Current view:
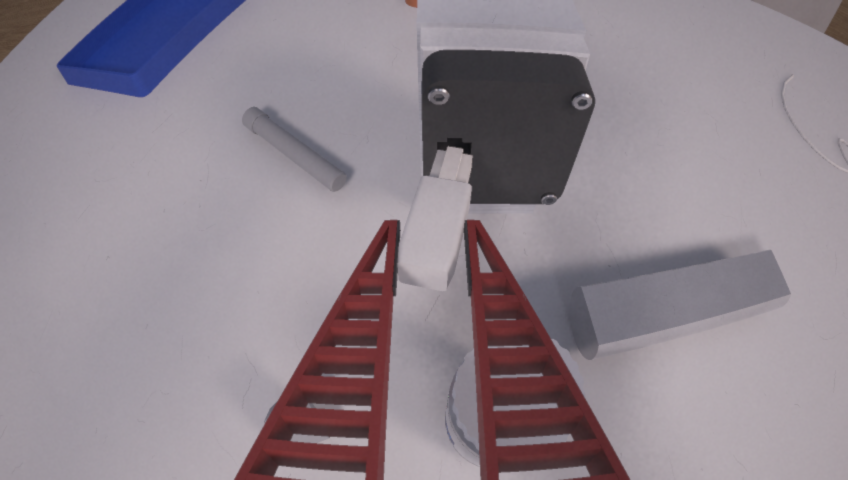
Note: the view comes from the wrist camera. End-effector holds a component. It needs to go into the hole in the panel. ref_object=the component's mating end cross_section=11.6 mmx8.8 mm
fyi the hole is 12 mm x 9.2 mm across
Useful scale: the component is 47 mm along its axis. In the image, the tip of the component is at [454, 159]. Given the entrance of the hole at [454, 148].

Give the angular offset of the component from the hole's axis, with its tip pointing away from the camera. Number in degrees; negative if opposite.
+5
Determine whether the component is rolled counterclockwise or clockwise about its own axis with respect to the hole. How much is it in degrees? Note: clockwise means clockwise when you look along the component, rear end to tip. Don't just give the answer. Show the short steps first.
Across its tip, its midline runs from [437, 156] to [471, 162]
Matched to the hole, that would run from [437, 156] to [471, 162]
So it's rolled about 0°
Answer: 0 degrees
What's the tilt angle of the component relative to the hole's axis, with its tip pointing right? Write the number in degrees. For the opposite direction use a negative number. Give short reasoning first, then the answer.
Tip at [454, 159]
30 mm back along its center line: [435, 229]
If it were straight, that would be at [457, 235]
The difference has a component of 21.8 px left
At about 3.4 px/mm, that's 21.8 / 3.4 = 6.4 mm
Its rear end leans asin(6.4 / 30) = 12° that way, so its tip points right
Answer: +12
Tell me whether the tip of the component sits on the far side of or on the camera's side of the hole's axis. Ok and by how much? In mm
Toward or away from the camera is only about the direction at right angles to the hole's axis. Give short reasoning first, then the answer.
Tip at [454, 159], hole at [454, 148]
Gap along the axis ≈ 8.3 mm
Pushed straight in, it lands at [454, 141]
Its miss has a component of 7.6 px towards the camera
Scale that way ≈ 1.94 px/mm
Offset = 7.6 / 1.94 = 3.9 mm
Answer: camera's side, 3.9 mm
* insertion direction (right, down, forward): [0.00, -0.86, 0.51]
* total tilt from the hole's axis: 13 degrees
